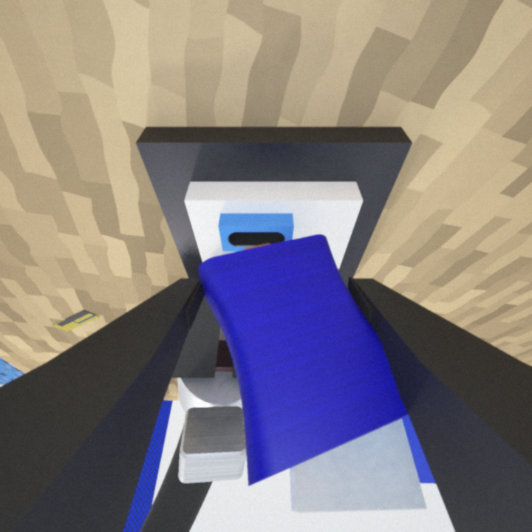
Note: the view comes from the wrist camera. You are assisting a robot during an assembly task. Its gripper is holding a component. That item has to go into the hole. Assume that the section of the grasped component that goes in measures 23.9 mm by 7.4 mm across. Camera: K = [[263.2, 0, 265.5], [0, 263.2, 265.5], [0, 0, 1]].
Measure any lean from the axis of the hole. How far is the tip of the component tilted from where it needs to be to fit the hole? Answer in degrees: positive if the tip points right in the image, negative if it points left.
-19°
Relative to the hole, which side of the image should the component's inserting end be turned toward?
Right
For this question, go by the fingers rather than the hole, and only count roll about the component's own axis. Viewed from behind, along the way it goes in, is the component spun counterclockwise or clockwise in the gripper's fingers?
clockwise
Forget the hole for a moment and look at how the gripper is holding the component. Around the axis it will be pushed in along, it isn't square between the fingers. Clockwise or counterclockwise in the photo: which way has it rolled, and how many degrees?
clockwise, 3 degrees
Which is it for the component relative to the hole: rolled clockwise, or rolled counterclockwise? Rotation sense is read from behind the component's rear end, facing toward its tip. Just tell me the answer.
clockwise
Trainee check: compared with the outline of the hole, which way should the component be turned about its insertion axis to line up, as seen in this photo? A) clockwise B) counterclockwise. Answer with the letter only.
B
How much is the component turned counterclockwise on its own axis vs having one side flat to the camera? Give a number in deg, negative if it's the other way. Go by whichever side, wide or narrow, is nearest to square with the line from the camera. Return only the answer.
-17
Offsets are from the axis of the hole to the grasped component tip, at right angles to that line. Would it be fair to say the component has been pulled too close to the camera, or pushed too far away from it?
pulled
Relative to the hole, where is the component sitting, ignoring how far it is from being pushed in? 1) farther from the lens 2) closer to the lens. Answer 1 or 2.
2
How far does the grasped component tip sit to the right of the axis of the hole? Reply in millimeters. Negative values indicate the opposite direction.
0
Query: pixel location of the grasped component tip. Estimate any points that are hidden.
[256, 248]
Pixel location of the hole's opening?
[256, 239]
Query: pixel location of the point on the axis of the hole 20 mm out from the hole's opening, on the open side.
[255, 274]
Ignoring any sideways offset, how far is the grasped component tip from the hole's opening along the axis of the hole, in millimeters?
8 mm
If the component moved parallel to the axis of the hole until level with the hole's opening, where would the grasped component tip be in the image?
[257, 235]
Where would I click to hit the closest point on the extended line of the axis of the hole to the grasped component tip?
[256, 252]
